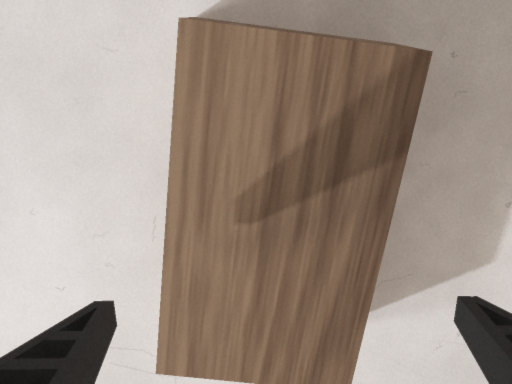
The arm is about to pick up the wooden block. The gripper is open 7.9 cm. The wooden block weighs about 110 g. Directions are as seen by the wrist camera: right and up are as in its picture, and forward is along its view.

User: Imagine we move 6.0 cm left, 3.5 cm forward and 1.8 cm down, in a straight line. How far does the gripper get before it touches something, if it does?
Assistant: About 5.4 cm

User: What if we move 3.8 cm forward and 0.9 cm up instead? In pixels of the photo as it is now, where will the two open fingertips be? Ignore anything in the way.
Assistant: (151, 253) and (405, 249)

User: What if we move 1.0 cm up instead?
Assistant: (115, 270) and (455, 266)

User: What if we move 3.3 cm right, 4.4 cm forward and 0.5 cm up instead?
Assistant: (256, 263) and (499, 260)
